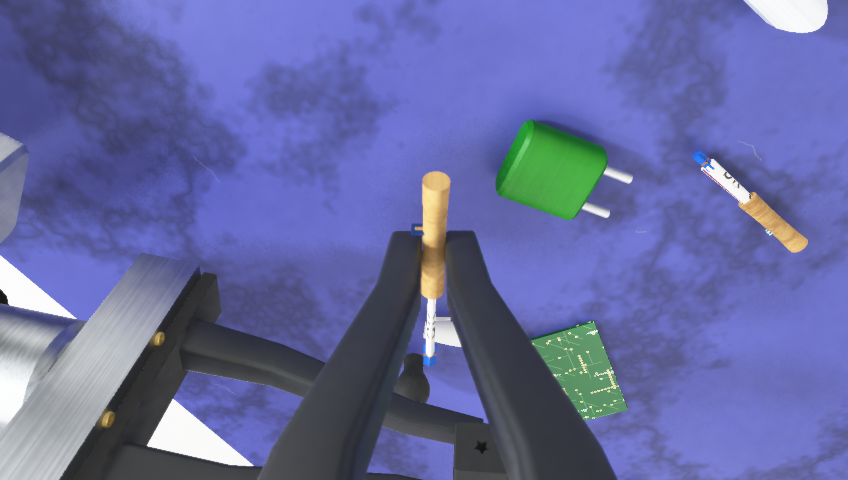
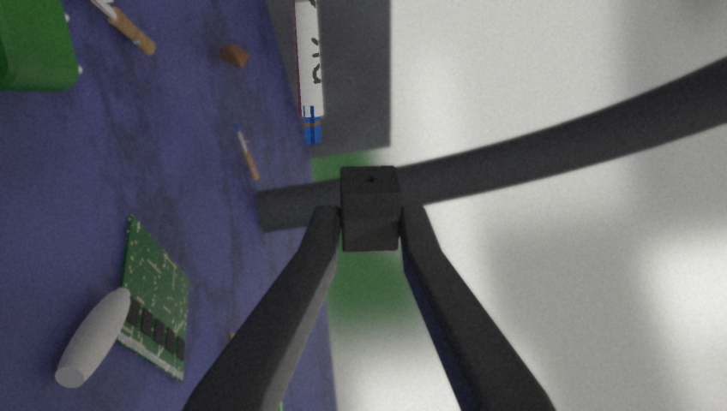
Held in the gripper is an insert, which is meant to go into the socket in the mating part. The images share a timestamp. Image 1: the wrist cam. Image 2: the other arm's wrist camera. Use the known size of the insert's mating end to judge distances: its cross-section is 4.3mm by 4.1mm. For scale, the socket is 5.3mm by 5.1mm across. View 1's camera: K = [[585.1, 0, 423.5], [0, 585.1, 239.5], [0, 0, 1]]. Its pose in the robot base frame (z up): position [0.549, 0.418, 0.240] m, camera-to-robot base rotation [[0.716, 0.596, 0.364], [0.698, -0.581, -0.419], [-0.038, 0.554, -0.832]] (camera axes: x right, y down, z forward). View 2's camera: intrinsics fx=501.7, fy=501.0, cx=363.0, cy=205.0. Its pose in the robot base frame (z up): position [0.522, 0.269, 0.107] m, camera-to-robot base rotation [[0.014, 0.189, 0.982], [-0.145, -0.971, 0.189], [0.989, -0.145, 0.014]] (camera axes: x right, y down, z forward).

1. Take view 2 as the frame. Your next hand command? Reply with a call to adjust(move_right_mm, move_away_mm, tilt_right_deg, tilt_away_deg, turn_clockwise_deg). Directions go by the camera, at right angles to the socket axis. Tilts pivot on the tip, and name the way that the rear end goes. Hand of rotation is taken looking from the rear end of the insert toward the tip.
adjust(16.3, 19.3, 0, -1, 4)

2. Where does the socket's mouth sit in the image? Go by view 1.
(481, 446)

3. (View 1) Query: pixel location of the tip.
(429, 362)

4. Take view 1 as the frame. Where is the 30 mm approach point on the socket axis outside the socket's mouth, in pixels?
(487, 395)

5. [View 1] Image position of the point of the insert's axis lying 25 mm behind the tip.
(431, 312)

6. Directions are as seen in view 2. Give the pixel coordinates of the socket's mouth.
(369, 179)

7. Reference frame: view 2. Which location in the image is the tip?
(312, 142)

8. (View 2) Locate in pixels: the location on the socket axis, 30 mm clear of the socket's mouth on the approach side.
(371, 88)

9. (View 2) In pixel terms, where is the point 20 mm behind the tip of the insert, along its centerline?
(308, 66)

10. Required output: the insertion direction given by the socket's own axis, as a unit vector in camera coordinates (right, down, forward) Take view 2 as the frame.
[-0.01, 0.84, 0.54]

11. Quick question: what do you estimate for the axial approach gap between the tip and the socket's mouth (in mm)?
22.6

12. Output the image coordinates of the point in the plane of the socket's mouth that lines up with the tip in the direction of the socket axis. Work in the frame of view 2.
(316, 213)

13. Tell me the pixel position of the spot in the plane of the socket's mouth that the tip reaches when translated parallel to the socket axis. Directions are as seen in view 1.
(429, 401)
